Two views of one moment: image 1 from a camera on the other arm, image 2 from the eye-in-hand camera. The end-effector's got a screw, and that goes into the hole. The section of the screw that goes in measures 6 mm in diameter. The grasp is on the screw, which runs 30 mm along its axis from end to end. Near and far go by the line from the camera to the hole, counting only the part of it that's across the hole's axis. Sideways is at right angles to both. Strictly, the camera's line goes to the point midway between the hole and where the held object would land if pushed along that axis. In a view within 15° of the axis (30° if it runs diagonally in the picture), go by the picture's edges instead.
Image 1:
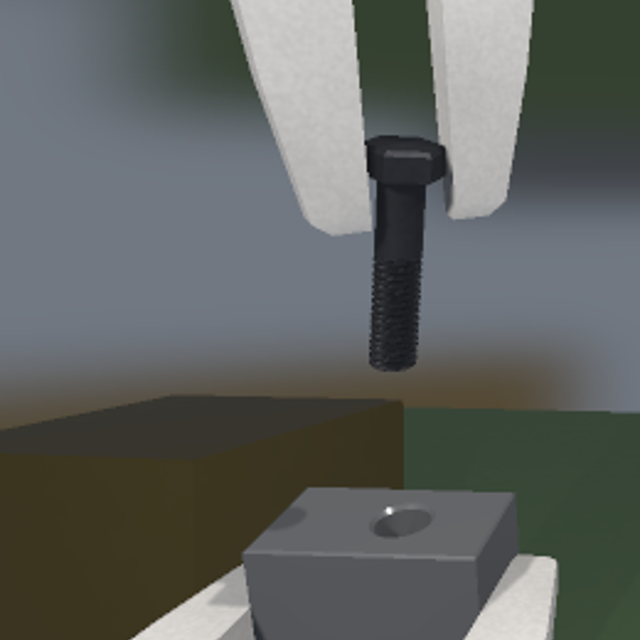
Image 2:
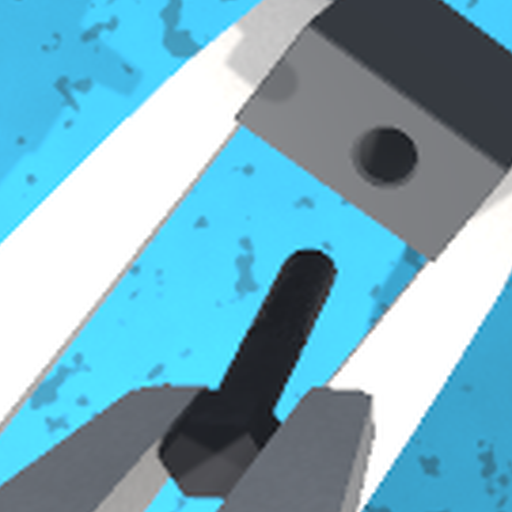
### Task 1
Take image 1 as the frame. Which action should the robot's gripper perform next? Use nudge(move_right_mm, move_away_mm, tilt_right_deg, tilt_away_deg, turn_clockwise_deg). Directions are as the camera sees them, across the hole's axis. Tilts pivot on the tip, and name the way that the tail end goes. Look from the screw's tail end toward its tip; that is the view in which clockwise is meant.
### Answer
nudge(-0.7, 2.3, -7, 4, 0)
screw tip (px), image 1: (393, 362)
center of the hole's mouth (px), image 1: (402, 519)
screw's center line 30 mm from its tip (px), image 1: (403, 144)
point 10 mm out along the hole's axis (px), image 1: (396, 456)
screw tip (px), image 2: (310, 270)
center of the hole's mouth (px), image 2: (385, 156)
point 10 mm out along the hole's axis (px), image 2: (356, 191)
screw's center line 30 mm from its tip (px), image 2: (215, 460)
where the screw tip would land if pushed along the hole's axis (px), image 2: (388, 173)
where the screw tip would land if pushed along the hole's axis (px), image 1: (408, 527)
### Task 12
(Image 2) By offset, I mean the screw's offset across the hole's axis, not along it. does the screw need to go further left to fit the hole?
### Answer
yes
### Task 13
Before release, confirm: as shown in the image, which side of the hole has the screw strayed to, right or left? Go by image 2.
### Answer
Right
